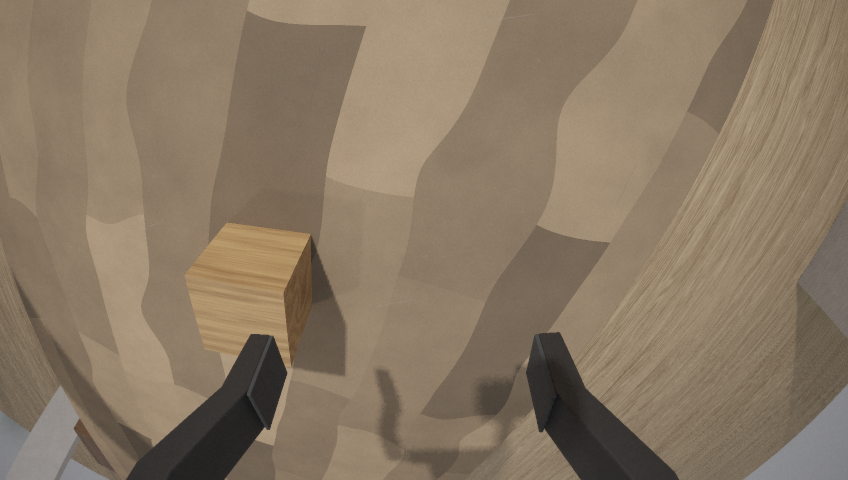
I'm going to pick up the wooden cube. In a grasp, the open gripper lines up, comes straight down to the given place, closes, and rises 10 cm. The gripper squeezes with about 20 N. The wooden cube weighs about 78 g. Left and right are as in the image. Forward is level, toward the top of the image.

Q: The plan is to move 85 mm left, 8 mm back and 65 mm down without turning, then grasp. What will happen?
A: It's held firmly, and lifts cleanly.

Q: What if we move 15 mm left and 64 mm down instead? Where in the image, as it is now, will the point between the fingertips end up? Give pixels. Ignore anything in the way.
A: [376, 252]

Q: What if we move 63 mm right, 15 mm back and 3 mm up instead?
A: [578, 386]
